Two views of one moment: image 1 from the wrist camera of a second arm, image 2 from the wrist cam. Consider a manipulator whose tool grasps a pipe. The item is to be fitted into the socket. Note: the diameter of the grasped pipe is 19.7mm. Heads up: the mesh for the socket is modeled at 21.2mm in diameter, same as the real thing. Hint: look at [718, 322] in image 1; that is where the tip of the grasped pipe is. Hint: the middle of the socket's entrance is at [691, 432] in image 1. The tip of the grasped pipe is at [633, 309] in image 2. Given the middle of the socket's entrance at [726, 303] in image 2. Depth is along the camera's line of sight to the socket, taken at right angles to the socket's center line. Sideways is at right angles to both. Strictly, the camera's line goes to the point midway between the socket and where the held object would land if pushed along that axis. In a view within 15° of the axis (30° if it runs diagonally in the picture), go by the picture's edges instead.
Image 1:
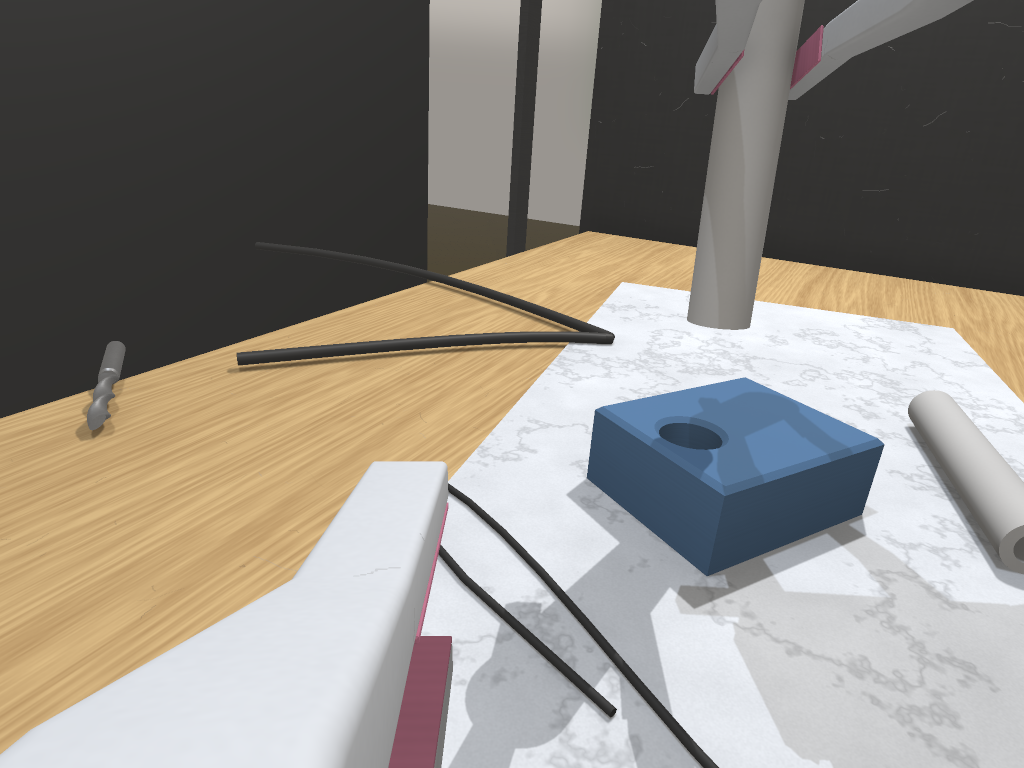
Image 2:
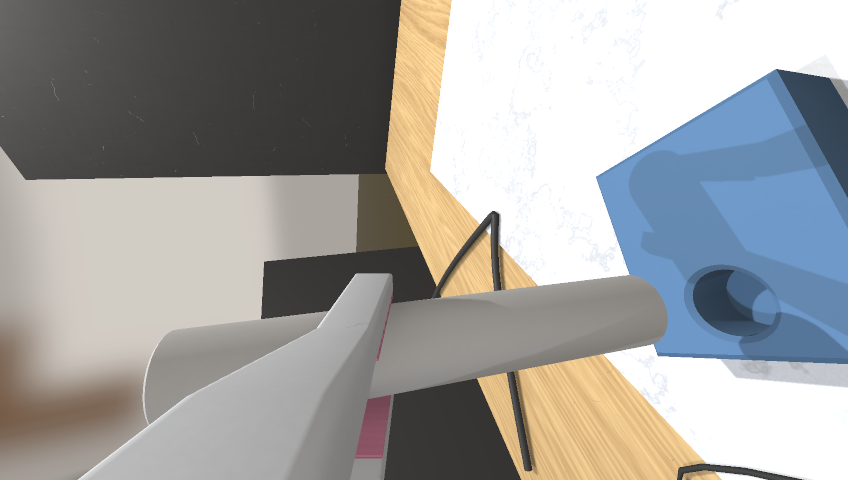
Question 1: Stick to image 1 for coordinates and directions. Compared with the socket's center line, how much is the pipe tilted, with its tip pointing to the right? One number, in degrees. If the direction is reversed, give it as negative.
2
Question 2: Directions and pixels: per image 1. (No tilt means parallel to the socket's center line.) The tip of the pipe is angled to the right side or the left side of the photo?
It is angled to the right side.
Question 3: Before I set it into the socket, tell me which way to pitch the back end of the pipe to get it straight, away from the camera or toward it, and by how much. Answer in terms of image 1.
Toward the camera by 5°
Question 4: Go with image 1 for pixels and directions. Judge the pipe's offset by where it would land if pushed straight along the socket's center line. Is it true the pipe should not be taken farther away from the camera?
Yes
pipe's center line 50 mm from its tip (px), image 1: [742, 159]
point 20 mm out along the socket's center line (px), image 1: [701, 377]
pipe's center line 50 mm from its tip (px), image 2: [470, 334]
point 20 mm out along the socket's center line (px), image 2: [685, 313]
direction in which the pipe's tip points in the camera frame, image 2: [0.97, -0.07, 0.25]
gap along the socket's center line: 38.1 mm
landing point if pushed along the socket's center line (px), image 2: [717, 290]
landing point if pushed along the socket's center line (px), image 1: [697, 428]
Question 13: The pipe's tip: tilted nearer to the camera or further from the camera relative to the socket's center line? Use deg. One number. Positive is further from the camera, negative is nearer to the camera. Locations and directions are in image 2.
-5
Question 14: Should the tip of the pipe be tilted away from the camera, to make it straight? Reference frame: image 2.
Yes
